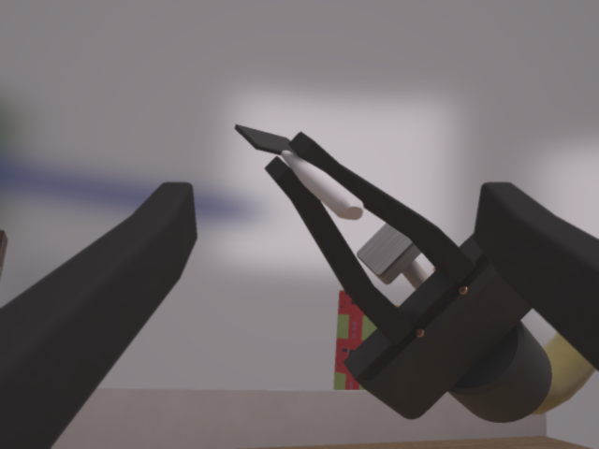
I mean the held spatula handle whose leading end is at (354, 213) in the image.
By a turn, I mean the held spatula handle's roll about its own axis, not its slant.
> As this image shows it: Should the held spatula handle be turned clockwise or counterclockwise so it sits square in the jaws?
Clockwise

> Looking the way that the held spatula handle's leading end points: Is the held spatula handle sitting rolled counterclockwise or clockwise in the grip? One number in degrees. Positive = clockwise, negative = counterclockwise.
29

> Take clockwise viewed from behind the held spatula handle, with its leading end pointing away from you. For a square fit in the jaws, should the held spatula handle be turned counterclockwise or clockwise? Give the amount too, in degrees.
Counterclockwise, 29°
